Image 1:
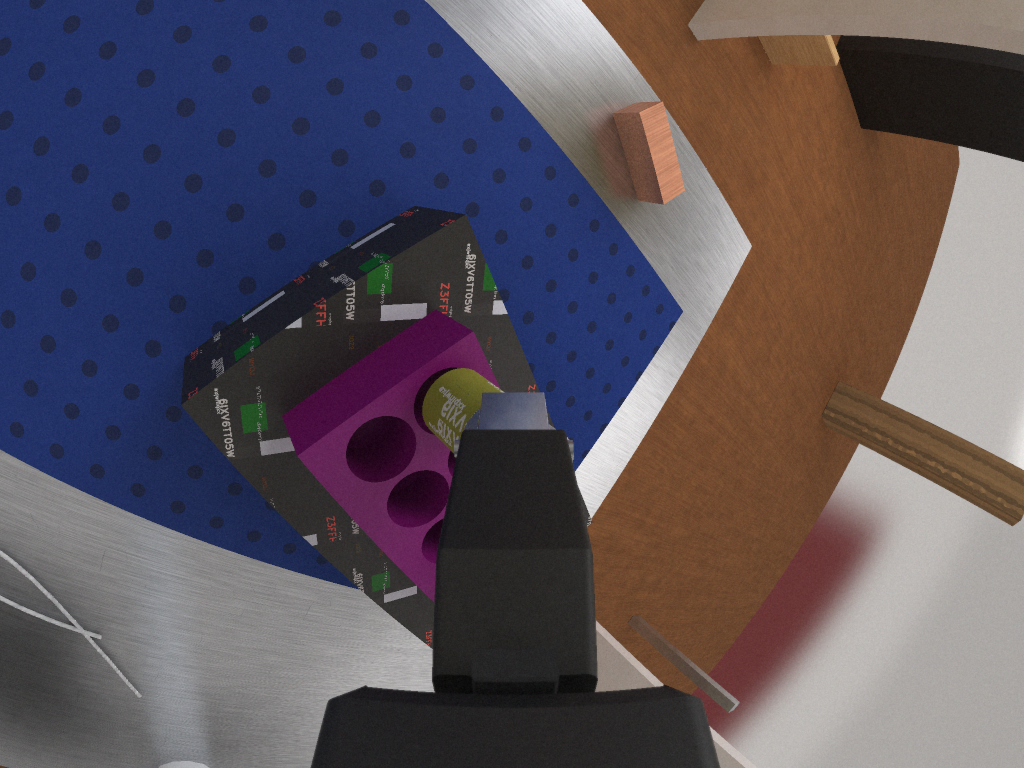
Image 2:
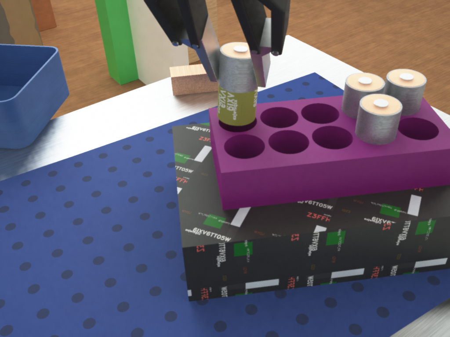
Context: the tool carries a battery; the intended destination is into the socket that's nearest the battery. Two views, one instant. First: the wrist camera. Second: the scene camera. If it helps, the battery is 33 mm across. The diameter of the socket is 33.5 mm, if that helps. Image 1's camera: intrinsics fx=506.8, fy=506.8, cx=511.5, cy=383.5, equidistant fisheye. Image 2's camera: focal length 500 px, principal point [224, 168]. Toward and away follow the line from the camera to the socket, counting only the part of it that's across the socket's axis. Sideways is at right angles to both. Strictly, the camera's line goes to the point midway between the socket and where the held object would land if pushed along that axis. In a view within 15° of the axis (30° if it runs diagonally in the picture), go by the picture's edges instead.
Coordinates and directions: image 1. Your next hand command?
Tilt the battery's rear end 5° towards the camera, pivoting on its tip. Move the battery 2.2 mm down in the image. Then guide it straight in.
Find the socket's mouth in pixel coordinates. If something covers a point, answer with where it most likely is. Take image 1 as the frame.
[447, 402]
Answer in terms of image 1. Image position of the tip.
[454, 402]
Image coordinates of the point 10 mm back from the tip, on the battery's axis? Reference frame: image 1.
[466, 411]
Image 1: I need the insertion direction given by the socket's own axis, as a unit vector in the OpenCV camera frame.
[-0.54, -0.37, 0.76]
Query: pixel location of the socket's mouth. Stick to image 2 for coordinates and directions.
[237, 121]
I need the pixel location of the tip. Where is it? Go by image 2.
[236, 116]
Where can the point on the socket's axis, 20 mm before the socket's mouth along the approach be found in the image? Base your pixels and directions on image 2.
[237, 101]
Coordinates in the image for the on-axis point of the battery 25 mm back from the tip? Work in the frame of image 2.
[237, 90]
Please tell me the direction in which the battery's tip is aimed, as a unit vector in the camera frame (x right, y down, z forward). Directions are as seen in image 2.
[-0.04, 0.80, 0.60]
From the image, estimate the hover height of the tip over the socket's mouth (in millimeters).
4.3
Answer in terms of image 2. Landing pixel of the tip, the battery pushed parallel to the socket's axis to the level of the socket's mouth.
[236, 120]
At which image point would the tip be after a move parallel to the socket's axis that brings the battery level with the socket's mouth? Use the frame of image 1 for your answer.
[450, 398]
